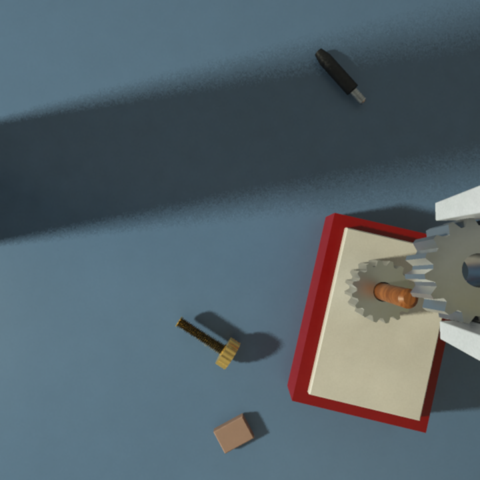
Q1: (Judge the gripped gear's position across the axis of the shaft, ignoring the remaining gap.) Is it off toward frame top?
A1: Yes
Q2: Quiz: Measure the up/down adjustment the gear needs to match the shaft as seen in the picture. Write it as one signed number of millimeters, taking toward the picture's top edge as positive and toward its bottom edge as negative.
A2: -13.9 mm
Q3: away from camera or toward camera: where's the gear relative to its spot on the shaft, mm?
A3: toward camera, 3.4 mm
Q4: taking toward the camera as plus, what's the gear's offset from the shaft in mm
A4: +3.4 mm
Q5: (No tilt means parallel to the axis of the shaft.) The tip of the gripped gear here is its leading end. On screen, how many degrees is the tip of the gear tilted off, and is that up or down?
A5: 3°, down
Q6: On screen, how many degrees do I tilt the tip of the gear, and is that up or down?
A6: 3°, up
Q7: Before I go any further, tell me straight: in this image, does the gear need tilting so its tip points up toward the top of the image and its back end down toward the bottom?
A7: Yes
